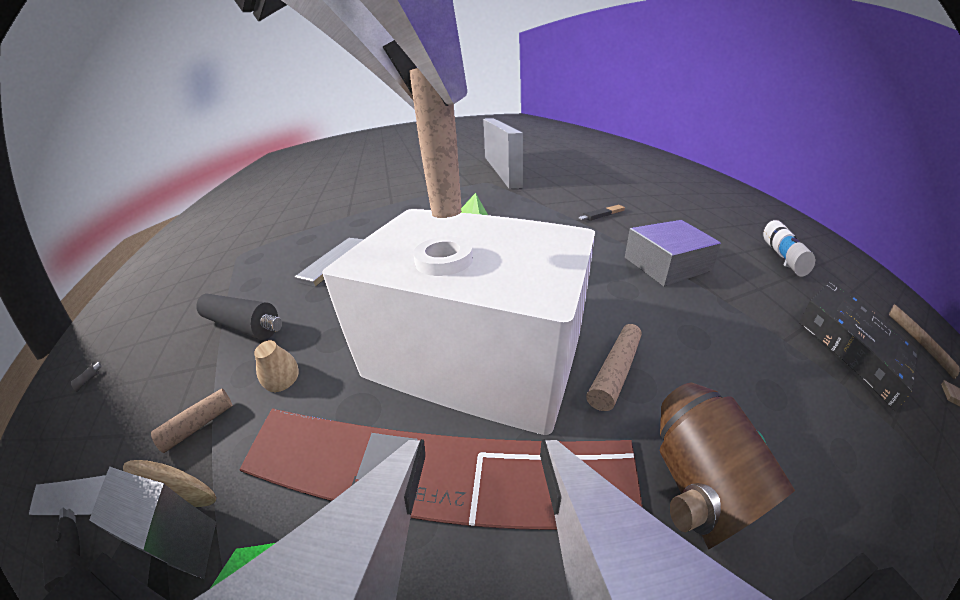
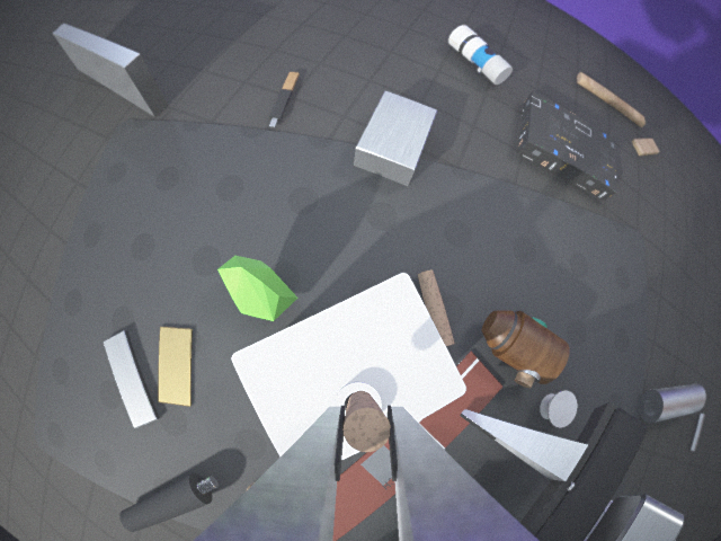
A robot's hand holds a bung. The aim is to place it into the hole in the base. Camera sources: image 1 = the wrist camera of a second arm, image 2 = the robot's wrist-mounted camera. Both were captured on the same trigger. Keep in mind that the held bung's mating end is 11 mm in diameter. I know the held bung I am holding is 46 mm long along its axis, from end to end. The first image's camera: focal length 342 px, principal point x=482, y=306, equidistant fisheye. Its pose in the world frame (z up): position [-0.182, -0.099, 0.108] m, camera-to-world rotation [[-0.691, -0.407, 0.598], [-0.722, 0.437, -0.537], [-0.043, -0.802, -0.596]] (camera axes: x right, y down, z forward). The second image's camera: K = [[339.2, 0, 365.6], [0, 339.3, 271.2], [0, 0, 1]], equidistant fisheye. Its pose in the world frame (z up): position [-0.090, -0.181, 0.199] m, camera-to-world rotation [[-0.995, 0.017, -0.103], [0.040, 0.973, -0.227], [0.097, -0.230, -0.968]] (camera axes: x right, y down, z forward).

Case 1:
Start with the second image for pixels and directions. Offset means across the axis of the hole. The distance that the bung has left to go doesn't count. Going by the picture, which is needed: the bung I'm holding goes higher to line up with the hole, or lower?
lower

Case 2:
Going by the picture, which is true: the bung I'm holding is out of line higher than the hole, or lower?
higher

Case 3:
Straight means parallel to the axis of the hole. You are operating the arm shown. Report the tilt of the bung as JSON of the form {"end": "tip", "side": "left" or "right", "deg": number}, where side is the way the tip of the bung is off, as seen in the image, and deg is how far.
{"end": "tip", "side": "right", "deg": 3}

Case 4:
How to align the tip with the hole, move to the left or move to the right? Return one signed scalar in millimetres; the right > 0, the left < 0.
-0.2

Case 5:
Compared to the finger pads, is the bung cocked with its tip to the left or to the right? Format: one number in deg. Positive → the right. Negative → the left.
-3
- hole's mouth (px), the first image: x=442, y=249
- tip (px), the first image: x=446, y=212
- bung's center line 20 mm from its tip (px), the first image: x=439, y=151
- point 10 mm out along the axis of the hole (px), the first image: x=439, y=221
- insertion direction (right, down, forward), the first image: [0.04, 0.80, 0.60]
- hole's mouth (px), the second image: x=358, y=405
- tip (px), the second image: x=361, y=402
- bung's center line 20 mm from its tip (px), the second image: x=363, y=412
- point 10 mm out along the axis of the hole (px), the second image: x=360, y=409
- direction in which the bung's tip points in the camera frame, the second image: [-0.05, 0.23, 0.97]
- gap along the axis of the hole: 12.0 mm
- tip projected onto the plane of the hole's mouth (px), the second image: x=358, y=398
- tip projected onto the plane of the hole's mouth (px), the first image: x=450, y=246

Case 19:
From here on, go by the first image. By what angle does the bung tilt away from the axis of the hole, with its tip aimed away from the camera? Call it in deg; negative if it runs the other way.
-2

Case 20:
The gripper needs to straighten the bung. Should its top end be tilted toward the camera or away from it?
toward
